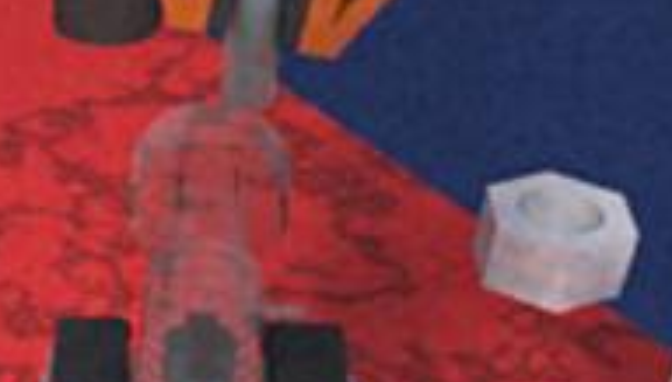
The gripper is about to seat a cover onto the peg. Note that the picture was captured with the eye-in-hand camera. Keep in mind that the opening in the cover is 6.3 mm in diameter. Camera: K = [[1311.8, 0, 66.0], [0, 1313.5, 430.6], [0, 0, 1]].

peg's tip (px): (249, 89)
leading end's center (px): (209, 169)
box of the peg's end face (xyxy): [222, 65, 276, 112]
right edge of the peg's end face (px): (276, 90)
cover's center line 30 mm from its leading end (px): (200, 347)
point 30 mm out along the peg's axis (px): (239, 259)
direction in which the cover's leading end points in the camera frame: [0.11, -0.69, 0.72]
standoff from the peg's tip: 11 mm
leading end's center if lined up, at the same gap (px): (246, 143)
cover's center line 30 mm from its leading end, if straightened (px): (193, 358)
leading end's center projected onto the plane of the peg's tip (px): (214, 115)
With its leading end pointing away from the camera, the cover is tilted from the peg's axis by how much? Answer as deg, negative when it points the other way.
3
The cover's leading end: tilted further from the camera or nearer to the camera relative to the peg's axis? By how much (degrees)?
further, 3 deg
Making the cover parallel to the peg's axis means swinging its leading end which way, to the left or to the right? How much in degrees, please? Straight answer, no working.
right, 1 deg
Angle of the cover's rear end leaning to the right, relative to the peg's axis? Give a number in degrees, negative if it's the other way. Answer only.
1
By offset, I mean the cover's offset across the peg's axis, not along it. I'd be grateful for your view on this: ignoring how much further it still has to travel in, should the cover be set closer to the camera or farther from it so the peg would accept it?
closer
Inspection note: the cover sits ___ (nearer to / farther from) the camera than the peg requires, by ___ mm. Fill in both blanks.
Farther from, 4 mm
